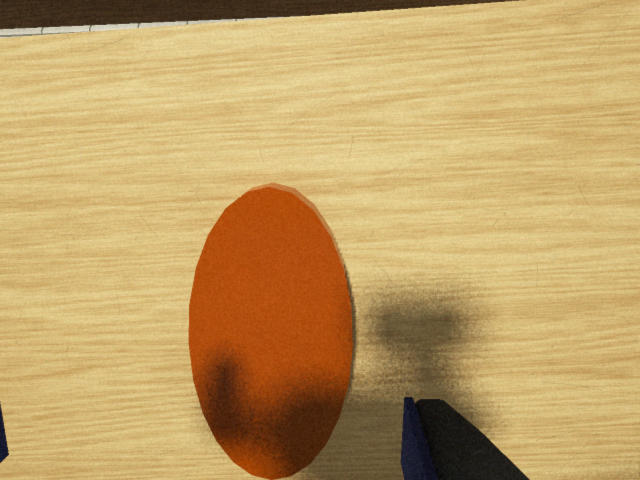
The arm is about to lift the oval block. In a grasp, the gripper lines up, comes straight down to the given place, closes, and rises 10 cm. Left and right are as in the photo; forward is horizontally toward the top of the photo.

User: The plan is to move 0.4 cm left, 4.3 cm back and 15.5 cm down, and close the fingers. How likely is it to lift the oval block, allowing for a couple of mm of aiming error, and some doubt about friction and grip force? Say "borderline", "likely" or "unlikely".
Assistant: unlikely

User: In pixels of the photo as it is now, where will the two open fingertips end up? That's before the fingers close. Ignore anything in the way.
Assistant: [193, 322] and [349, 324]

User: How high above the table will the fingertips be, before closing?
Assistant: 0.8 cm
